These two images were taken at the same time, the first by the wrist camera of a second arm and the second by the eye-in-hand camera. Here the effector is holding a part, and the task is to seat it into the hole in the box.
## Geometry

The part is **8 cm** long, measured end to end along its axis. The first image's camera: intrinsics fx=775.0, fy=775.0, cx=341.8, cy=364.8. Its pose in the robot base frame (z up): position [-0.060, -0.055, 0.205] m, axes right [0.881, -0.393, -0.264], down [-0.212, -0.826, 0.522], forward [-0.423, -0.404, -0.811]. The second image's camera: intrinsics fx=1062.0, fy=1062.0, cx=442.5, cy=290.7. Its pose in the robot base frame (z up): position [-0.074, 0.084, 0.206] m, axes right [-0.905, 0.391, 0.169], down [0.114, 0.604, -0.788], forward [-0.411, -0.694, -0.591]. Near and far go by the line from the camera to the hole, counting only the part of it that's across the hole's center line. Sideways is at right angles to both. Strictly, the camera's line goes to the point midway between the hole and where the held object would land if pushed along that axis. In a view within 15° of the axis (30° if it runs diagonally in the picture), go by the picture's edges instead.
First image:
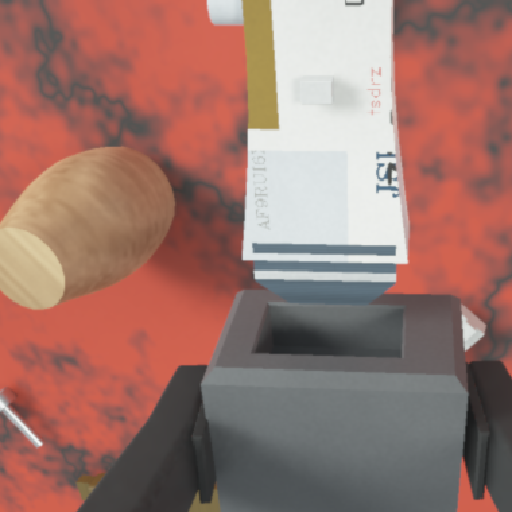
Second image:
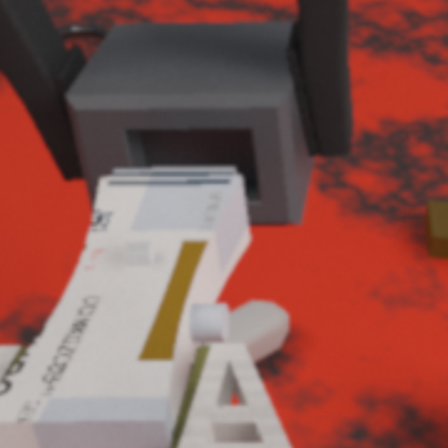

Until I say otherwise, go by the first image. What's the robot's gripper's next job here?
It's lined up and straight, so slide it straight in.
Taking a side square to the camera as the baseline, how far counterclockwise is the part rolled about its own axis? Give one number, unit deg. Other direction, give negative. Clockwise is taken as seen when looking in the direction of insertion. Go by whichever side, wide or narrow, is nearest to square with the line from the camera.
-7
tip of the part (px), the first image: (330,292)
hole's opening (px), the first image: (331,328)
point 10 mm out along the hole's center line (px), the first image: (330,280)
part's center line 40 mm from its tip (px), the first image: (322,56)
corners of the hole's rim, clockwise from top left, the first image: (269,303), (403,306), (401,356), (253,351)
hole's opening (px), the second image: (193,167)
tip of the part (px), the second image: (186,185)
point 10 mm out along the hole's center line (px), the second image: (184,191)
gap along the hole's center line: 7.5 mm
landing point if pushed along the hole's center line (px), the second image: (193,167)
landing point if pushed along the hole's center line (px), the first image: (331,328)
